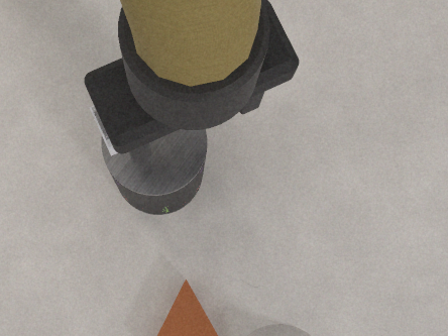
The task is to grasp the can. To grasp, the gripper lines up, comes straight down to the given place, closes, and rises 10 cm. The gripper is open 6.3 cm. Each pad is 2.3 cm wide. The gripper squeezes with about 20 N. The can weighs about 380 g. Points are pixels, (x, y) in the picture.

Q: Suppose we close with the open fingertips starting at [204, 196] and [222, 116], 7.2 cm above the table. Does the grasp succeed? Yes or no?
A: No
